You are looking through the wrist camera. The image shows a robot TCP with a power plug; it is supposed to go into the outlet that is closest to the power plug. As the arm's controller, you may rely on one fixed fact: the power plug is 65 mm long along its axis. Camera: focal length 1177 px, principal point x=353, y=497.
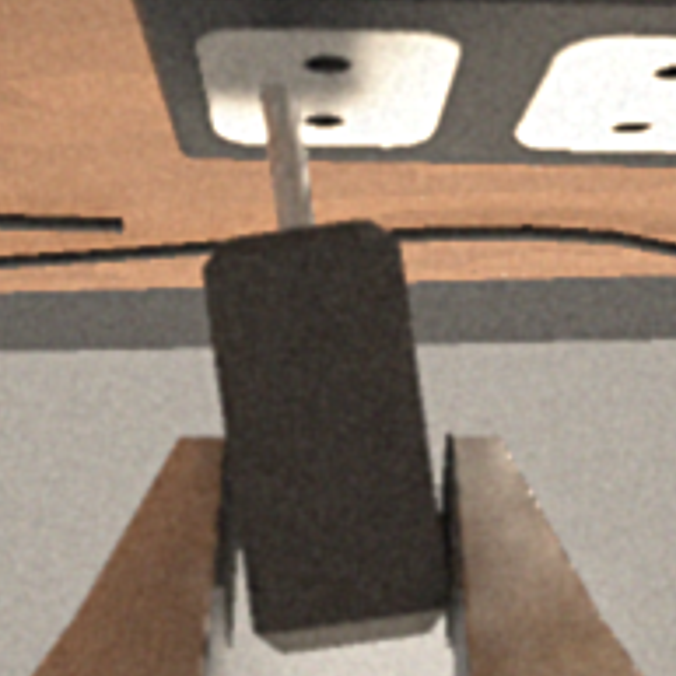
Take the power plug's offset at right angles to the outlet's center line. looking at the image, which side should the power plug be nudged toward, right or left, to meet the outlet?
right

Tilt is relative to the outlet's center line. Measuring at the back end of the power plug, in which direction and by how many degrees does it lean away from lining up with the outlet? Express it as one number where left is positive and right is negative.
-8.3°

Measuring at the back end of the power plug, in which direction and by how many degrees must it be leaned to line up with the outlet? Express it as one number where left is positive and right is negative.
+8.3°
